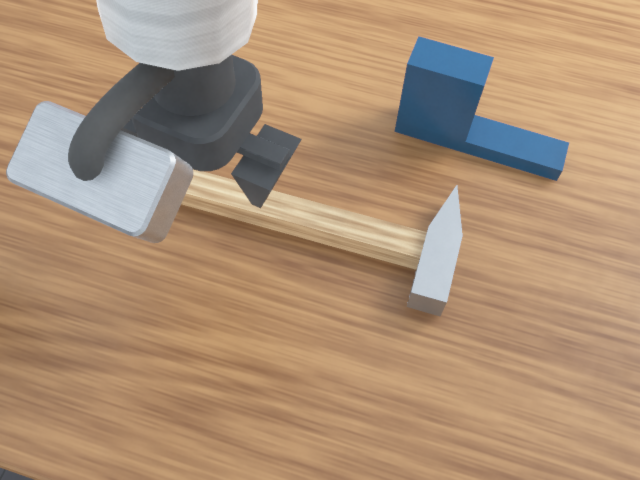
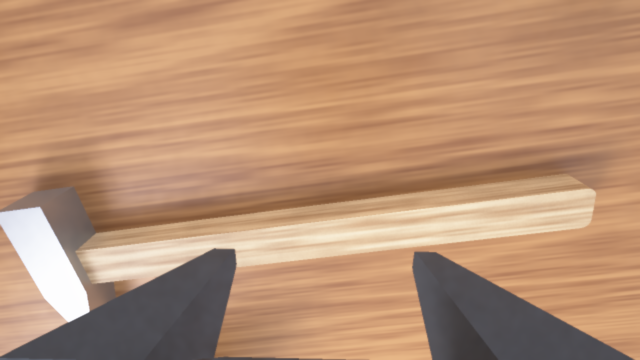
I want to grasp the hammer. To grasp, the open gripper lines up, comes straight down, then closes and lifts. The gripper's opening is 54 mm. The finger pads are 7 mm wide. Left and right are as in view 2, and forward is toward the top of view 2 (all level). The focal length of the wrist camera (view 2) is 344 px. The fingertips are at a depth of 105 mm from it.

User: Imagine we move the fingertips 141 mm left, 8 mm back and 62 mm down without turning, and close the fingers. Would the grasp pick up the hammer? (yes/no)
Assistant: yes

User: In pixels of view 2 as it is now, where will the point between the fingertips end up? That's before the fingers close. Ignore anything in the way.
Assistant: (34, 191)

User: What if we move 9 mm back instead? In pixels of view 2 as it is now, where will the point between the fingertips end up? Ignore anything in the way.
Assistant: (324, 281)

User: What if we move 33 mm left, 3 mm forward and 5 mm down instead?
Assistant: (219, 238)

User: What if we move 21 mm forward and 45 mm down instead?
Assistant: (325, 146)

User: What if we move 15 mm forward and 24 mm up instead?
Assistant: (323, 268)

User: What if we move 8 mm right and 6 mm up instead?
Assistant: (350, 271)

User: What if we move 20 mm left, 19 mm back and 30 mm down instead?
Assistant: (275, 251)

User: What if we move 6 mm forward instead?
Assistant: (324, 241)
